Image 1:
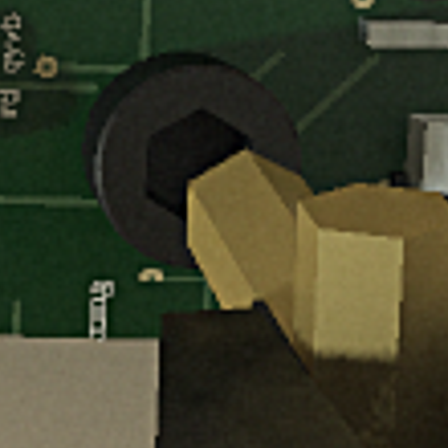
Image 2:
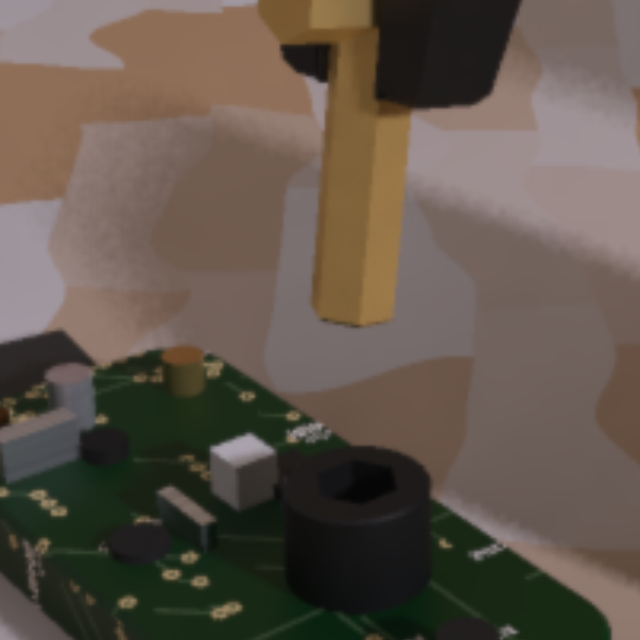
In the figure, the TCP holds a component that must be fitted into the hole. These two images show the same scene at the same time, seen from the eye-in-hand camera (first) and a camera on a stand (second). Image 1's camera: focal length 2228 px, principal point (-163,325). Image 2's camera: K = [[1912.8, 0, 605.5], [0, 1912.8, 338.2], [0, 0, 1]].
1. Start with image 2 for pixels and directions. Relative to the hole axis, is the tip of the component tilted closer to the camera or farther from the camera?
Closer

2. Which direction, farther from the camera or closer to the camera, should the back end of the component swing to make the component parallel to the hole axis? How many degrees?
Closer, 9°

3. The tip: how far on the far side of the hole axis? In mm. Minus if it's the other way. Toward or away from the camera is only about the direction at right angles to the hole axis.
0.1

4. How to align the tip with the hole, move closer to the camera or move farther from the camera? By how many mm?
Closer, 0.1 mm

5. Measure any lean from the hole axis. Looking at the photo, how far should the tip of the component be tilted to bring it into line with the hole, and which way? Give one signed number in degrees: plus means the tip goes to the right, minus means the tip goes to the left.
6°

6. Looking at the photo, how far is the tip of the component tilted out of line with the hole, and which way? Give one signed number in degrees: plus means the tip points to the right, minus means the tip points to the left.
-6°

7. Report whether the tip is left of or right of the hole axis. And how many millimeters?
Left, 0.1 mm

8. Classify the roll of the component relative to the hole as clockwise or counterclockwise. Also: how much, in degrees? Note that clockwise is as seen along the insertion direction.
Counterclockwise, 4°
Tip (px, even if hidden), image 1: (242,208)
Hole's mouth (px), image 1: (199,168)
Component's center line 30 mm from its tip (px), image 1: (348,372)
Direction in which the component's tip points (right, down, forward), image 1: [-0.05, -0.38, 0.92]
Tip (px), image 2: (351,316)
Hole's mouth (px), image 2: (356,481)
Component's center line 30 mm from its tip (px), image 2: (374,43)
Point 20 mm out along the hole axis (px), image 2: (352,325)
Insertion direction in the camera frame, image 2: [-0.04, 0.89, 0.46]
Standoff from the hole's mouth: 21.1 mm
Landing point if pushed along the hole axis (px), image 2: (355,481)
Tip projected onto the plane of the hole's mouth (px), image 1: (200,167)

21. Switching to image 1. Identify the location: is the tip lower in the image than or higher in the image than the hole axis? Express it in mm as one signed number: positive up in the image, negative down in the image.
0.1
